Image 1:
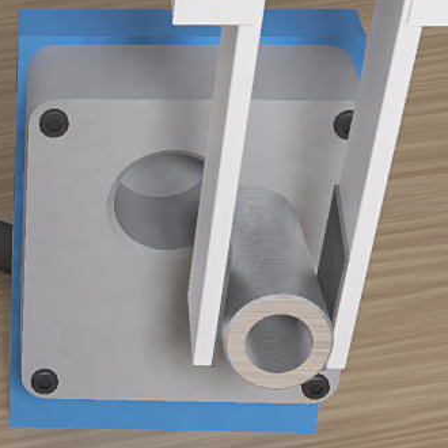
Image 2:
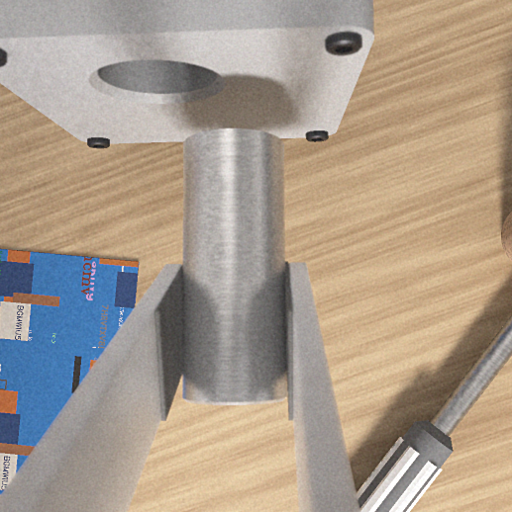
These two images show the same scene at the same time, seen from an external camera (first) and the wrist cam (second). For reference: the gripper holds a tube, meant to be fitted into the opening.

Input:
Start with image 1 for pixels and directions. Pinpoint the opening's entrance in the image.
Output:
(170, 206)
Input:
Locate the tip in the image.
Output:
(249, 230)
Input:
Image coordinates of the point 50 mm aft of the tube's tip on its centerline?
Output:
(277, 337)
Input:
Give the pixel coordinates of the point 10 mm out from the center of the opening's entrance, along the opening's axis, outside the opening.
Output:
(173, 228)
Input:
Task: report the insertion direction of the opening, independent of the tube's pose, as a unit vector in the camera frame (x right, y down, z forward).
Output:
[0.09, -0.53, 0.84]
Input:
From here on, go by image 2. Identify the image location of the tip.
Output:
(233, 145)
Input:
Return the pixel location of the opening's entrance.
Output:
(158, 84)
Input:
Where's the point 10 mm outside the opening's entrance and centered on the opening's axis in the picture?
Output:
(159, 131)
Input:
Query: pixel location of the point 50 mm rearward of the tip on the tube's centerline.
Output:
(234, 387)
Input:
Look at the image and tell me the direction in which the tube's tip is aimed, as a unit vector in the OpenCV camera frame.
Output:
[-0.01, -1.00, 0.09]
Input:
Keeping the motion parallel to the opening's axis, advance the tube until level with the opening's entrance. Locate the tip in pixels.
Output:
(232, 78)
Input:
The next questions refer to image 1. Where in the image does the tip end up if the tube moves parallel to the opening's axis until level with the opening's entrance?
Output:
(242, 199)
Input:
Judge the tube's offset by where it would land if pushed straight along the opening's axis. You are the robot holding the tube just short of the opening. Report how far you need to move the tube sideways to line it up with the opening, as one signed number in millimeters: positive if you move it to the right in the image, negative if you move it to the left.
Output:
-15.9 mm
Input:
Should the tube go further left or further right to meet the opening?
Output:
left
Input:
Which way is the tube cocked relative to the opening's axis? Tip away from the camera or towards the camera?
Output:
away
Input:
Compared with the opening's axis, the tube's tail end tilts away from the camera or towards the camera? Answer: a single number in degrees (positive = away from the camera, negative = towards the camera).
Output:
-5
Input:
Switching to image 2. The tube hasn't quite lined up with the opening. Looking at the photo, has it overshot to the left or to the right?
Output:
It has overshot to the right.
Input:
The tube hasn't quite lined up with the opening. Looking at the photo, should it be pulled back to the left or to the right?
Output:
It should be pulled back to the left.
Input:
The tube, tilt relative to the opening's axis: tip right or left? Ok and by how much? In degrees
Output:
right, 1 degree
